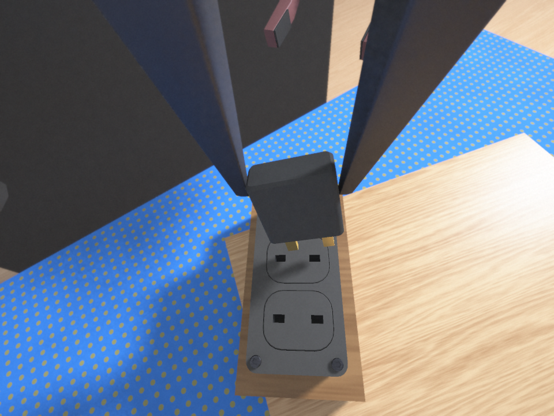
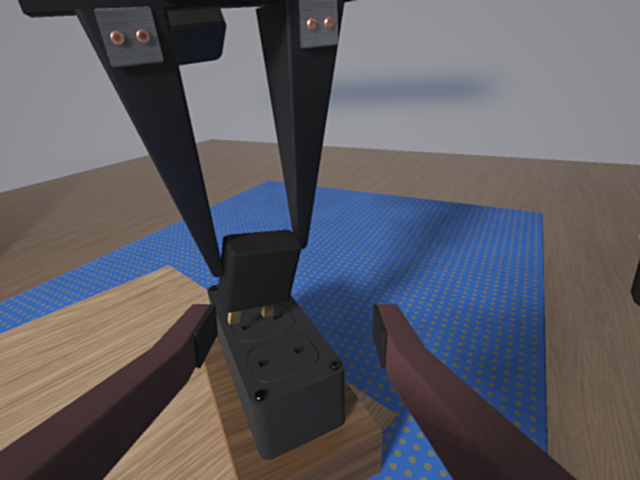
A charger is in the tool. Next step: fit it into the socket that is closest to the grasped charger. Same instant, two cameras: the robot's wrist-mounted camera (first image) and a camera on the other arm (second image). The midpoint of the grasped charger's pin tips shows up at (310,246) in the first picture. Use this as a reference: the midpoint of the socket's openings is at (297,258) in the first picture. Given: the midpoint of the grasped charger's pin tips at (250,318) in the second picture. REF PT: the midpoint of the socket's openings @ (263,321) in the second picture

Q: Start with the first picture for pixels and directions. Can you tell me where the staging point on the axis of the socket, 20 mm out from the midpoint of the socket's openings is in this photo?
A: (296,246)
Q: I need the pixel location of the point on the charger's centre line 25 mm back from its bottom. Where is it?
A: (303,219)
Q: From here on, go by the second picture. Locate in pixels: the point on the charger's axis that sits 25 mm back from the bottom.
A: (255,289)
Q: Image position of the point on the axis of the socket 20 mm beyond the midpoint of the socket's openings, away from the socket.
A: (259,296)
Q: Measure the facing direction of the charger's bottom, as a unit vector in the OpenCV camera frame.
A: [-0.22, 0.82, 0.53]
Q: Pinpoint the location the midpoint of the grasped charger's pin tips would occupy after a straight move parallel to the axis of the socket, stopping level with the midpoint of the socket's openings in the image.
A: (252,329)
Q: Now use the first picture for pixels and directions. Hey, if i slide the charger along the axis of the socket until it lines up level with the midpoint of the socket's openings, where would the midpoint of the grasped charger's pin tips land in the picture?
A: (310,251)
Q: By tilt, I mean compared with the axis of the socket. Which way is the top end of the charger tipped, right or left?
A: It's tipped left.
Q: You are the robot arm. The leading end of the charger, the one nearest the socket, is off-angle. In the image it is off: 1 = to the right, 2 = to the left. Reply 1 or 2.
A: 1
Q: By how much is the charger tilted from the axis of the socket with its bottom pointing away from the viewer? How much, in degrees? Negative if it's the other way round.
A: -14.1
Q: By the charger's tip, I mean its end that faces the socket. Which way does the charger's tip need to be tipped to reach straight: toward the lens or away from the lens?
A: Away from the lens, by 14.1°.
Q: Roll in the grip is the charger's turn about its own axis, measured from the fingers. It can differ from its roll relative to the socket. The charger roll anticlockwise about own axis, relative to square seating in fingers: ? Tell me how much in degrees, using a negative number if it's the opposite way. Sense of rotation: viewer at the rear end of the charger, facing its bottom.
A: -1.8
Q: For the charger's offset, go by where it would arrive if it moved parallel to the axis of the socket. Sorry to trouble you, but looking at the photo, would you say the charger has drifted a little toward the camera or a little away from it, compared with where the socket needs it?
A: away
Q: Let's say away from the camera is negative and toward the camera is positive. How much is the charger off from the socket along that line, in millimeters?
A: -4.5 mm
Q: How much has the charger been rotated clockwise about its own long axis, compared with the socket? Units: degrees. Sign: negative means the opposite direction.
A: -1.9
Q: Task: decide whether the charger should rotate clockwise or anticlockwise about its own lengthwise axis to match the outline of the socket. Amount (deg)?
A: 1.9° clockwise
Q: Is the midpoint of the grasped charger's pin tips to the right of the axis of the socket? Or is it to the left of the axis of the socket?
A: right
